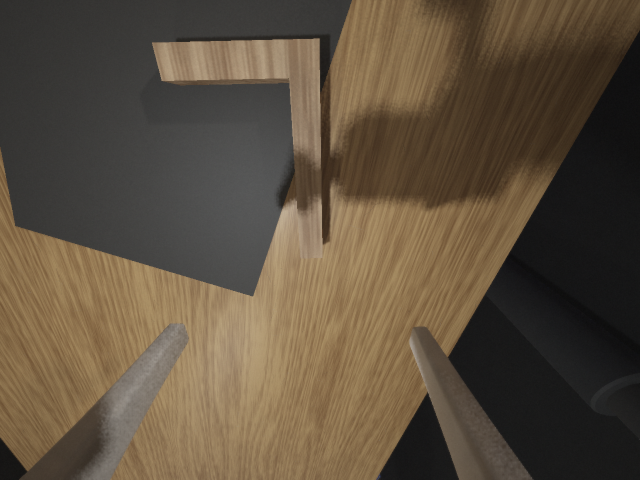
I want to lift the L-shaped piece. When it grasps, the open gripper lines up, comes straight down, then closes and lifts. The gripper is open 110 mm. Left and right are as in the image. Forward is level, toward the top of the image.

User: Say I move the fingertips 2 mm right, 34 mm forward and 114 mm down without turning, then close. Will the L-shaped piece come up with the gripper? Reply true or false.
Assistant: true

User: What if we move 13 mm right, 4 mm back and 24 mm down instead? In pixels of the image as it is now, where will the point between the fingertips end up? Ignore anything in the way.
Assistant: [325, 305]

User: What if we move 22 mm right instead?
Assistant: [343, 333]

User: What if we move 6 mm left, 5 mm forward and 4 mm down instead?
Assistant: [285, 319]

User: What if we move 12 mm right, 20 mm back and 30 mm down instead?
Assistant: [322, 318]
